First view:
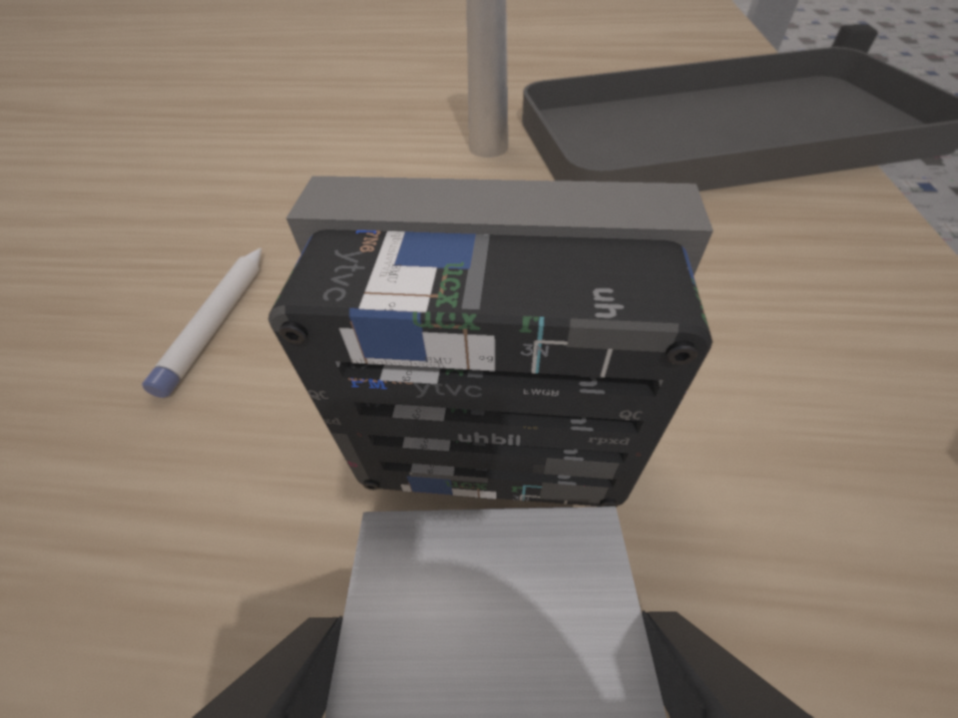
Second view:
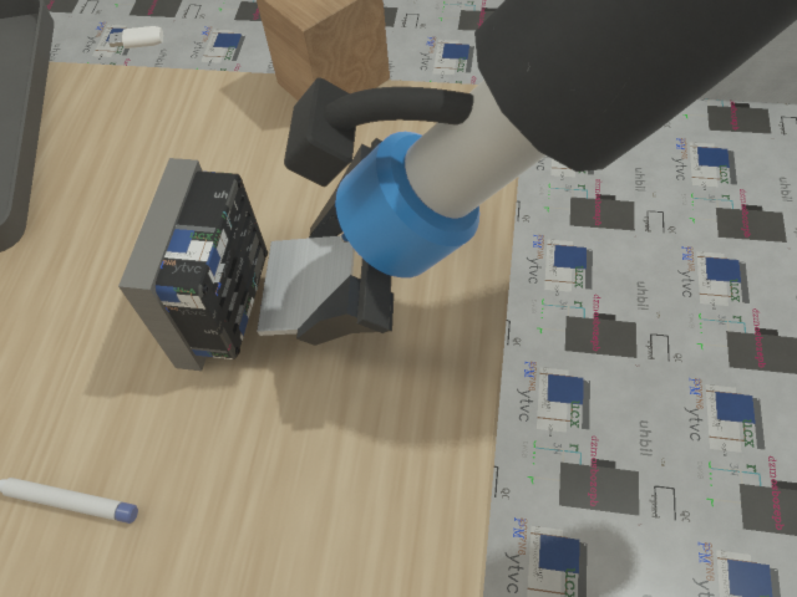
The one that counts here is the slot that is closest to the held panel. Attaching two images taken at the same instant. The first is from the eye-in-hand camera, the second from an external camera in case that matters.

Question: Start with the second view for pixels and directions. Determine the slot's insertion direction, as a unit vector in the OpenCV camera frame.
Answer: [-0.99, -0.09, 0.14]
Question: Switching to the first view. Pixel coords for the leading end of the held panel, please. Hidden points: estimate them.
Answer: (489,513)
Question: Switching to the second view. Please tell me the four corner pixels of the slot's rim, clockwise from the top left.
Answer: (259,239), (261,245), (235,335), (232,330)
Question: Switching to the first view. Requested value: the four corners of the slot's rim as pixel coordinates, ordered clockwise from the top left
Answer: (379,461), (616,479), (612,488), (383,470)
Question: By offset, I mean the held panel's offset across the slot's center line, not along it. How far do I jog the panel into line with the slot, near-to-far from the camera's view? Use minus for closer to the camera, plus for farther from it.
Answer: +2.2 mm
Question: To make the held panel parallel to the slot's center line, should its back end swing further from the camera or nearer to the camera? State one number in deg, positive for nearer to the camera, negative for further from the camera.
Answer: -7.1
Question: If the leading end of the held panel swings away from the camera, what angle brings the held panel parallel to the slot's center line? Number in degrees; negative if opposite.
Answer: -7.1
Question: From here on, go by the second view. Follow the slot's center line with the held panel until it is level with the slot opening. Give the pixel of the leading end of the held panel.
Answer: (246,285)
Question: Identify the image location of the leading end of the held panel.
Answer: (265,286)
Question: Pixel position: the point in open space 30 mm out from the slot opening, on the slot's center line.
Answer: (295,290)
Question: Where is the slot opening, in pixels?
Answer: (247,286)
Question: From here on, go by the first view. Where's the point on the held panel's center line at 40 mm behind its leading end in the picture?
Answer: (493,706)
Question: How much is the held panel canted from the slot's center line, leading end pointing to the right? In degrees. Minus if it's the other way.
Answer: -5.9
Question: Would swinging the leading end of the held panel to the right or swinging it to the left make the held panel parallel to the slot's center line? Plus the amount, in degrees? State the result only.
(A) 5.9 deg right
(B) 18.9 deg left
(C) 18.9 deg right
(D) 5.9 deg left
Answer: A
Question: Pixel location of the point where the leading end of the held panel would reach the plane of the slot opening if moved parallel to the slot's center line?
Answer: (492,470)
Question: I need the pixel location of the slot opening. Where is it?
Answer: (495,474)
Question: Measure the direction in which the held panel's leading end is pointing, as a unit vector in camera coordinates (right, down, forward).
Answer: [-0.01, -0.69, 0.72]
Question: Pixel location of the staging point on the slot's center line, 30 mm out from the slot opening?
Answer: (485,592)
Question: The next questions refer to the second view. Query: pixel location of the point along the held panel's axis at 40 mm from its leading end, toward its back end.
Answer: (330,282)
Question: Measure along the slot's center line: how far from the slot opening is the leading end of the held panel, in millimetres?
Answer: 11.9 mm
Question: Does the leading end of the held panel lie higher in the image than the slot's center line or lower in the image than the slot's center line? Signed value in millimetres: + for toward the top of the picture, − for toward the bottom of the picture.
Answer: 0.5
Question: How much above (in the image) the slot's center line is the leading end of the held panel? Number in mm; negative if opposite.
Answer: 0.5
